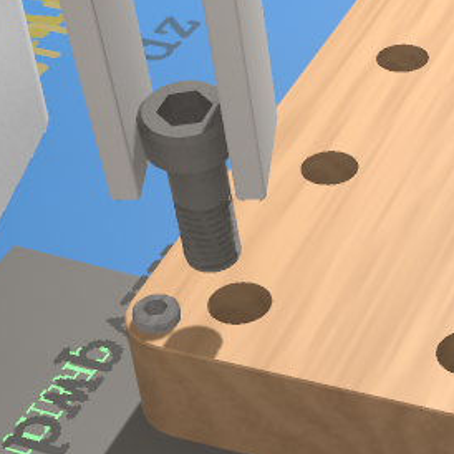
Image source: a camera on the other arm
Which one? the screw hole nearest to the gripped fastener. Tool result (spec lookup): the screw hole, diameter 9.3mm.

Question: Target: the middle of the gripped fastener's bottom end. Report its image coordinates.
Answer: (213, 253)

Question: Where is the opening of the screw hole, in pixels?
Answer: (239, 302)

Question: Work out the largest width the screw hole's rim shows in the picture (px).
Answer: 65 px

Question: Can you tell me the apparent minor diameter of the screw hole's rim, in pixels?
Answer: 42 px

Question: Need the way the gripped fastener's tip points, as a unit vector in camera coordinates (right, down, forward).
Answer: [0.02, 0.65, 0.76]

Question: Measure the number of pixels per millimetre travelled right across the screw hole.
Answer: 7.1

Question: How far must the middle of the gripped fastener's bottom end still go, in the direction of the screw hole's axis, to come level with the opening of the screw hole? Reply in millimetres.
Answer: 9 mm

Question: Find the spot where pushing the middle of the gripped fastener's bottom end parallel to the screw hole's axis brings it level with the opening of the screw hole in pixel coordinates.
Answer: (220, 302)

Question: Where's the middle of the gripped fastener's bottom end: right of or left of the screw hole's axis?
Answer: left

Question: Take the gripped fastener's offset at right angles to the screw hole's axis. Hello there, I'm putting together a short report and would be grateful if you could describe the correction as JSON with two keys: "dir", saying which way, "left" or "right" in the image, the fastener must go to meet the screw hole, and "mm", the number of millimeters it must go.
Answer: {"dir": "right", "mm": 3}

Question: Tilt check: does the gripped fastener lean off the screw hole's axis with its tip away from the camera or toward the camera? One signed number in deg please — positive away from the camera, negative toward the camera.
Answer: 7.1

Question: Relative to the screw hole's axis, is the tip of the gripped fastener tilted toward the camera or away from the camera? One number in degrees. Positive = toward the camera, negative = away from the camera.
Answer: -7.1

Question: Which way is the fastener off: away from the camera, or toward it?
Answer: away

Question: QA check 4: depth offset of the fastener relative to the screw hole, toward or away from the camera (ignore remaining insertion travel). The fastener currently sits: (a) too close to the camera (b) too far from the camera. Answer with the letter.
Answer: b
